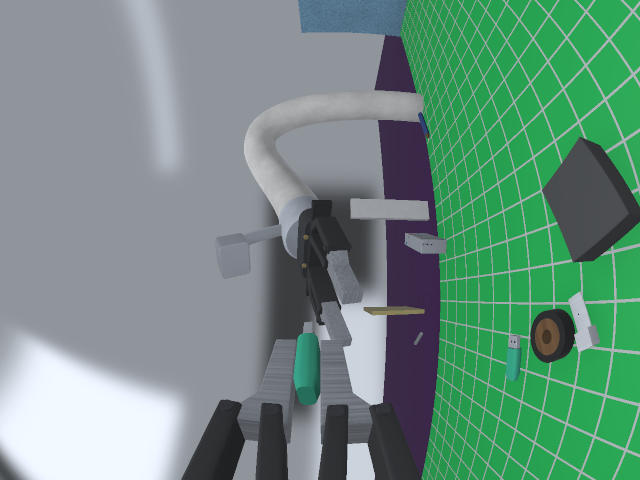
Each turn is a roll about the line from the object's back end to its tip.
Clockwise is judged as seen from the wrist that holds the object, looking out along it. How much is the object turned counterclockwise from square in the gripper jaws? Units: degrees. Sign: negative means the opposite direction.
8
